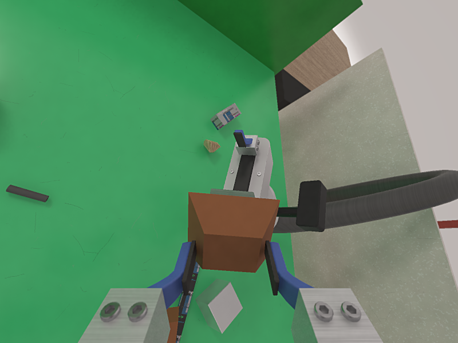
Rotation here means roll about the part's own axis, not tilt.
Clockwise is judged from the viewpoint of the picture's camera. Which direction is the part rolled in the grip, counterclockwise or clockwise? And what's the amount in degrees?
Clockwise, 6°
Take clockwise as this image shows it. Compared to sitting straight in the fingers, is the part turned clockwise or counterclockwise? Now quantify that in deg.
Clockwise, 6°
